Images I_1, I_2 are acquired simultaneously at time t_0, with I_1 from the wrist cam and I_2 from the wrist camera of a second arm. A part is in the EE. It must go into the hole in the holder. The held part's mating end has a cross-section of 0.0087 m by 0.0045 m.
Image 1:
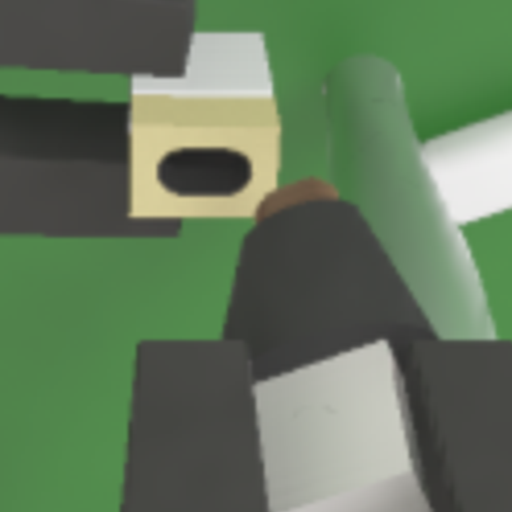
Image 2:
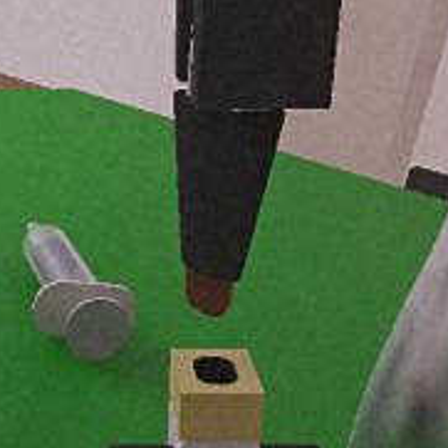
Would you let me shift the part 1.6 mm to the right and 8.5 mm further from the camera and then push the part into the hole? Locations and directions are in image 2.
Not yet. That move goes the wrong way. Swing the part's rear end 3 deg to the left, pivoting on its leading end. Roll it 25 deg clockwise, as seen from its rear end. Move the part 1.6 mm to the right and 8.5 mm nearer to the camera. Then guide it straight in.
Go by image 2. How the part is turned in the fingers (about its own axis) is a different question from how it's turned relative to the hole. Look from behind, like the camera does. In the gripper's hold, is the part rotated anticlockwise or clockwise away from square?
It's rotated anticlockwise by 25 degrees.
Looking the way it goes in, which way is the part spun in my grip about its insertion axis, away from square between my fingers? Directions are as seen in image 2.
Counterclockwise
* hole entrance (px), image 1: (204, 172)
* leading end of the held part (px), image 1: (295, 197)
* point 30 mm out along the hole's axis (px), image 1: (222, 344)
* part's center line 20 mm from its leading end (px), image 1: (314, 321)
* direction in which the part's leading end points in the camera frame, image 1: [-0.01, -0.46, 0.89]
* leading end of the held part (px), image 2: (206, 307)
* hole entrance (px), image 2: (215, 370)
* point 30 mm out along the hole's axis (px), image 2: (226, 148)
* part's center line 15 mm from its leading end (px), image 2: (216, 204)
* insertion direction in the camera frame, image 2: [0.00, 0.94, 0.35]
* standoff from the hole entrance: 5.8 mm
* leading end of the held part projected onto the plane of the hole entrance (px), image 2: (204, 345)
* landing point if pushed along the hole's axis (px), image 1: (289, 169)
